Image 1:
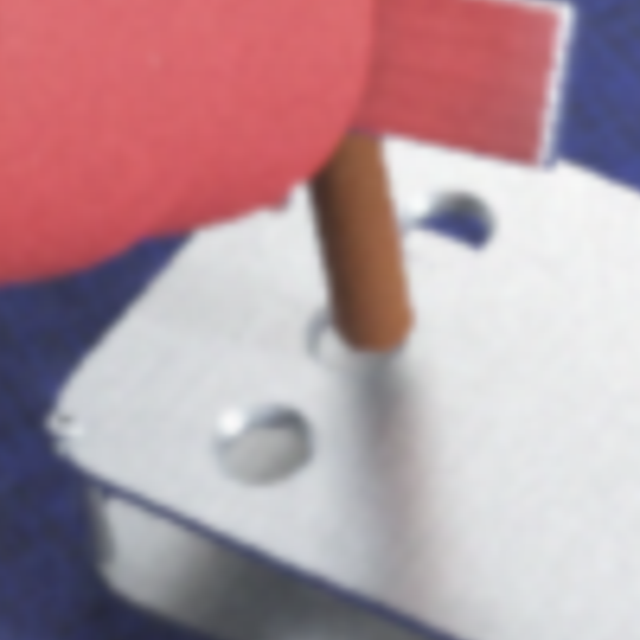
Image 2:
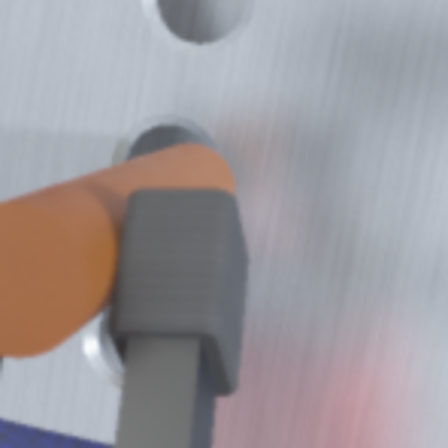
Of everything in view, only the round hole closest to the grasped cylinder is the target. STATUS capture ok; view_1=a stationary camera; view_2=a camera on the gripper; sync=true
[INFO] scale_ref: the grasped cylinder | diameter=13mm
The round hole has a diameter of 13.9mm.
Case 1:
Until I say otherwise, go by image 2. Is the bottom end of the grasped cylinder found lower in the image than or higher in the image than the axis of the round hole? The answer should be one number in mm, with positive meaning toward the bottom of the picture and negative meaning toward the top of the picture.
2.0
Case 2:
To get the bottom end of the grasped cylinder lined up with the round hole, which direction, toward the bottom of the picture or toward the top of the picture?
Up
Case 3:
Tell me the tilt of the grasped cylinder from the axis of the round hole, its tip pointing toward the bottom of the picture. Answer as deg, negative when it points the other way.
1
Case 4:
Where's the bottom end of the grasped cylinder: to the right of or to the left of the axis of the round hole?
Right
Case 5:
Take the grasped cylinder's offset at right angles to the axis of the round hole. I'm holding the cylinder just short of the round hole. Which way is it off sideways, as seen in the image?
Right.
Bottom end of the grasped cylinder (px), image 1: (374, 322)
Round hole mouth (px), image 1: (356, 333)
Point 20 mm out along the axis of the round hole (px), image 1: (340, 243)
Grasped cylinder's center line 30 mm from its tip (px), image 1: (347, 181)
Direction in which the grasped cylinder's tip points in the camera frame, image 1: [0.04, 0.54, 0.84]
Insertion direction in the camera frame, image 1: [0.03, 0.53, 0.85]
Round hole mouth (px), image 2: (166, 171)
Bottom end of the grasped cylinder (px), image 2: (190, 188)
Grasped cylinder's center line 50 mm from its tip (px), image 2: (102, 234)
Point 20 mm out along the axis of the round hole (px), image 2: (137, 185)
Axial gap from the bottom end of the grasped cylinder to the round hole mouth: 6.0 mm
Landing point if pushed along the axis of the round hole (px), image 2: (197, 184)
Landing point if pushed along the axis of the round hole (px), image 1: (379, 348)
